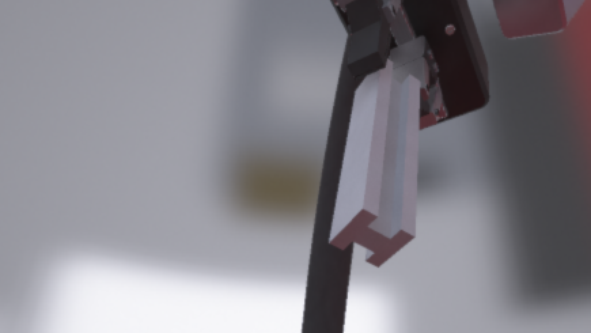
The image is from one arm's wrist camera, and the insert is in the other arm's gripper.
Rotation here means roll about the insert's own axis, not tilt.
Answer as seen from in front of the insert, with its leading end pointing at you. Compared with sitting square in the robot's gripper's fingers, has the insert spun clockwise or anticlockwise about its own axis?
anticlockwise

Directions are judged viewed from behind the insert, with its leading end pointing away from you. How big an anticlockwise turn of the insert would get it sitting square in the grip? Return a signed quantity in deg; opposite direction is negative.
29

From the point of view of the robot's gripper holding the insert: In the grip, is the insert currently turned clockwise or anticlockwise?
clockwise

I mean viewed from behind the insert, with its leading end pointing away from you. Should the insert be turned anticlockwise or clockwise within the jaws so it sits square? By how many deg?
29° anticlockwise
